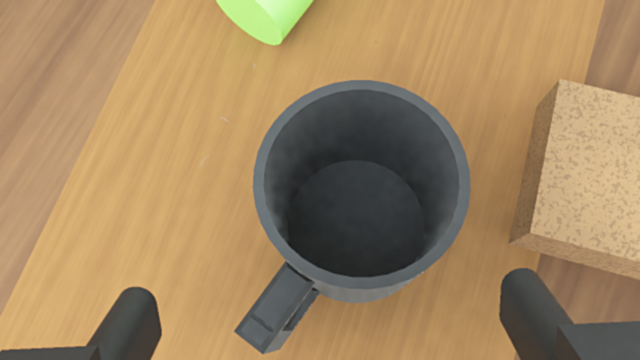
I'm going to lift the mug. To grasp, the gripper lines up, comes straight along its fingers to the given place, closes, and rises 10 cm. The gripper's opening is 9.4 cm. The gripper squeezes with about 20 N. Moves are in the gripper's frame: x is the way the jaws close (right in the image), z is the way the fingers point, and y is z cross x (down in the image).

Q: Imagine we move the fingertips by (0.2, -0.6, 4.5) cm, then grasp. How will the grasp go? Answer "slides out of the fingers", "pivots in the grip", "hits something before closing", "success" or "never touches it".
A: success

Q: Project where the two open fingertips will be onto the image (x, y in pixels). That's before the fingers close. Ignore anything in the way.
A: (198, 228) and (465, 215)

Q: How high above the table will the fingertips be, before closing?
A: 6.0 cm

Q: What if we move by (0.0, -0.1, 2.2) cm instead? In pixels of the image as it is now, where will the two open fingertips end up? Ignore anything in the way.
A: (179, 272) and (478, 257)
